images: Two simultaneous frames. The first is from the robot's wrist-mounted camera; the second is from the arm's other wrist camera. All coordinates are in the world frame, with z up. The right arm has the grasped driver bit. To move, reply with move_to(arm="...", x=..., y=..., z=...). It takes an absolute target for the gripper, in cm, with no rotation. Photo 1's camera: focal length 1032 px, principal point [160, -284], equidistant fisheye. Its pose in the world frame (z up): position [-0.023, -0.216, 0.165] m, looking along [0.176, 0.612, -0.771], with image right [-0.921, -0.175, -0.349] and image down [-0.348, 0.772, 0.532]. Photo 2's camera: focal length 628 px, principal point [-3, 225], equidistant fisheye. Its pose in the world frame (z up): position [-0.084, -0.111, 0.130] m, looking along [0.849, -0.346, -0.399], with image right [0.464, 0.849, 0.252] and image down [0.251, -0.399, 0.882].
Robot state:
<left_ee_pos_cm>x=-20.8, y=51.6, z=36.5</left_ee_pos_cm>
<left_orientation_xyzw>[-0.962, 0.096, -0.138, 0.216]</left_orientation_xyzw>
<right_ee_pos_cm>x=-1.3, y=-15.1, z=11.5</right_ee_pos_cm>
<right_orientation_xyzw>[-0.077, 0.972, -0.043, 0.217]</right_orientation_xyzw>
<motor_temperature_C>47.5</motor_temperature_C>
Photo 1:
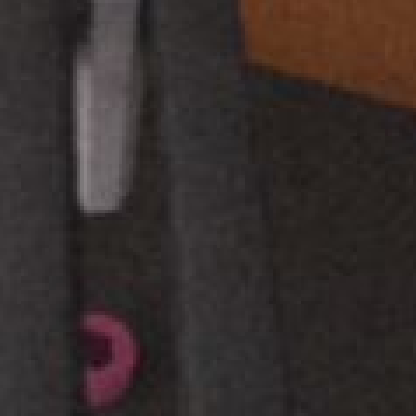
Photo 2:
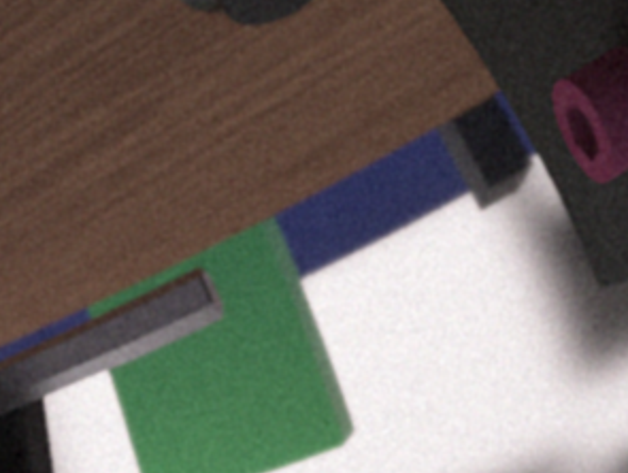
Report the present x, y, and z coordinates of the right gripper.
x=-1.3, y=-15.1, z=11.5
